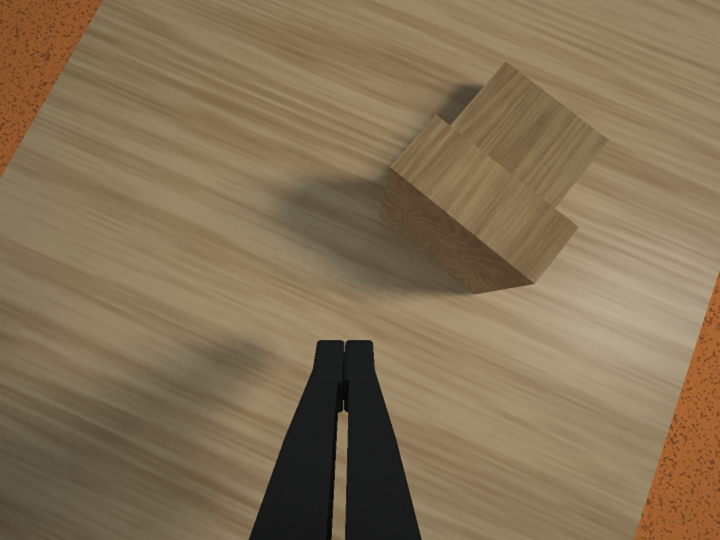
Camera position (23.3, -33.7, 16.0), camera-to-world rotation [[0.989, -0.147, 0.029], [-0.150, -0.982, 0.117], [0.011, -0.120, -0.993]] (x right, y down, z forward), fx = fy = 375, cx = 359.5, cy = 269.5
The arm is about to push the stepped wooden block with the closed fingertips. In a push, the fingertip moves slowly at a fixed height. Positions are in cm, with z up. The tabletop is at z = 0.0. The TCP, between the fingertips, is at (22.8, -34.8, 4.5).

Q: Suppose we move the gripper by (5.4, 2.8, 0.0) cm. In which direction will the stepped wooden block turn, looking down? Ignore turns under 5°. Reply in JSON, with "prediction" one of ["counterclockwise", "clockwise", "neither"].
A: {"prediction": "counterclockwise"}

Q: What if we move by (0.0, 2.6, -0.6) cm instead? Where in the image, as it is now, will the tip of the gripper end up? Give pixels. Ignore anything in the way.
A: (334, 274)

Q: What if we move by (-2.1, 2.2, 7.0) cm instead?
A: (128, 264)
